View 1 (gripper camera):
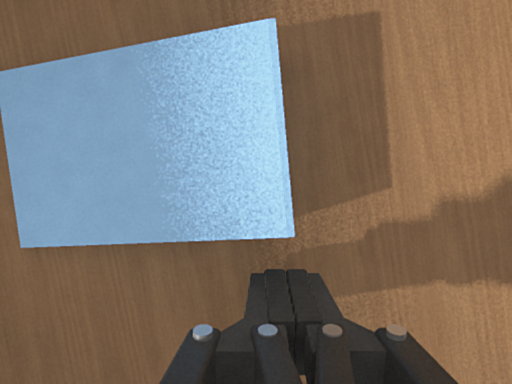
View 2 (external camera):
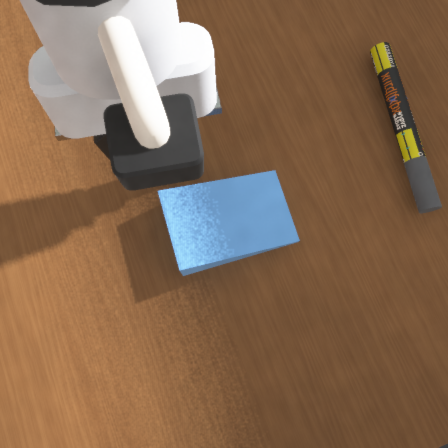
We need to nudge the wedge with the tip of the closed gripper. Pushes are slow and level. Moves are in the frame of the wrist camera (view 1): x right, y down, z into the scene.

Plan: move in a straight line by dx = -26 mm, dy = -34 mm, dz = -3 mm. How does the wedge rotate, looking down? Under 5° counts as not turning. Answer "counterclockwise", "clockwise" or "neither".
neither

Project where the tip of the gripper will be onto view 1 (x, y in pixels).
(203, 187)

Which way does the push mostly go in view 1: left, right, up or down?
up
